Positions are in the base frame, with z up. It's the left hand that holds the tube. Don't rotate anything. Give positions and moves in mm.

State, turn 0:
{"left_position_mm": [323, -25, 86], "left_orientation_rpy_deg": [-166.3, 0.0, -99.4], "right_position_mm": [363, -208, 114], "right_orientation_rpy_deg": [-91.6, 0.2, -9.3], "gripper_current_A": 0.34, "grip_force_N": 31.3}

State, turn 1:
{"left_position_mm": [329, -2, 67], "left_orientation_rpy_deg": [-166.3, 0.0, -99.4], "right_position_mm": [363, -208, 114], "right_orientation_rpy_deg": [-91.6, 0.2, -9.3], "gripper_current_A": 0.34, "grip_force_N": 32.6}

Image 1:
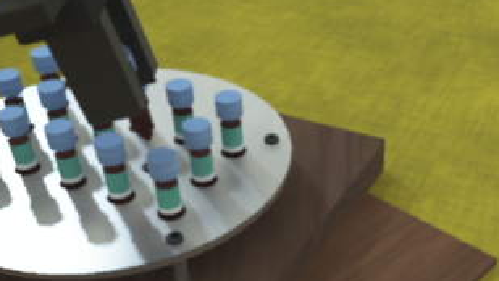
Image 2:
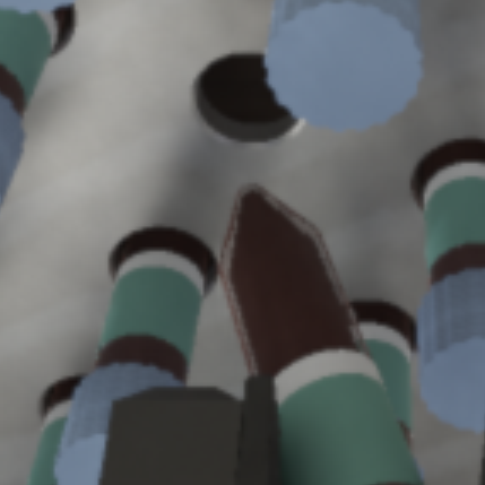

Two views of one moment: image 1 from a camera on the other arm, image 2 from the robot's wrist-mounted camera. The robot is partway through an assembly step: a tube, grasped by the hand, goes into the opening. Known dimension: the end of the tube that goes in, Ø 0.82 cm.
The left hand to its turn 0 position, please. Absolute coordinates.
[323, -25, 86]
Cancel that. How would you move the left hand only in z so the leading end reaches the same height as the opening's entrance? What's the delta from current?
[0, 0, -12]
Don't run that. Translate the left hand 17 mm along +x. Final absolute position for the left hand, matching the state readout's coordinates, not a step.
[346, -2, 67]
